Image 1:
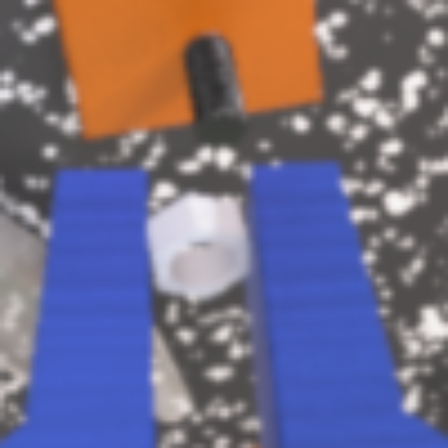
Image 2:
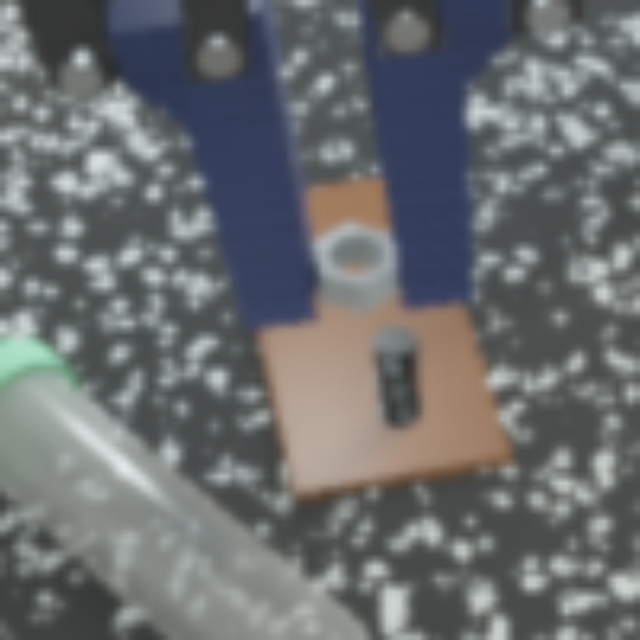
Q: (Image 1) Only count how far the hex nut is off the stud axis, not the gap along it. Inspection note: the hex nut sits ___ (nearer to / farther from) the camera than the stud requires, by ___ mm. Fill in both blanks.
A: Farther from, 2 mm
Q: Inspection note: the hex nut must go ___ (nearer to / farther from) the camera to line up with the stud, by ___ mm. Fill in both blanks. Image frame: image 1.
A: Nearer to, 2 mm
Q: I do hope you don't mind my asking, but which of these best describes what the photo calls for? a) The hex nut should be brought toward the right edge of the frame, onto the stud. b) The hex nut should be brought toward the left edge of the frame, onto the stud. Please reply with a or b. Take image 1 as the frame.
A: a
